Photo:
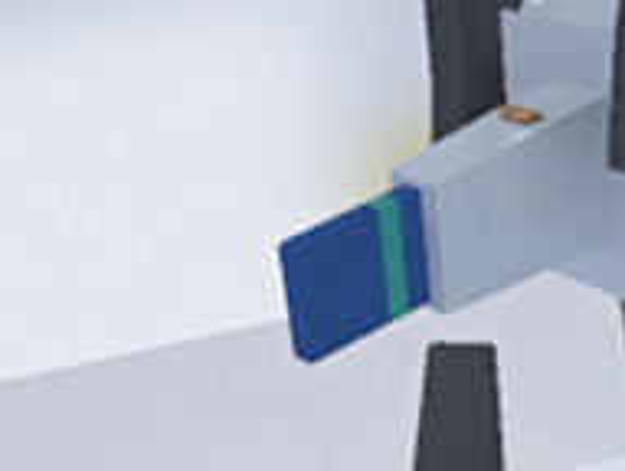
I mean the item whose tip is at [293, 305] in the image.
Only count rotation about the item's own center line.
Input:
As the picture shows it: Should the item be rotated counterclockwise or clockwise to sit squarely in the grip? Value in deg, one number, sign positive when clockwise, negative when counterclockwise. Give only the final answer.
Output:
-21.1
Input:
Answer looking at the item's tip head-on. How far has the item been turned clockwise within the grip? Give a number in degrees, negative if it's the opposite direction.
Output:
+21.1
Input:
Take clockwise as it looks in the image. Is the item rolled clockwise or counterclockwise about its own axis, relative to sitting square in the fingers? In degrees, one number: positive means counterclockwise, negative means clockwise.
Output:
-21.1
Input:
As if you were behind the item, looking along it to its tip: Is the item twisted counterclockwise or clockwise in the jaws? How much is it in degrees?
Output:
21.1° counterclockwise
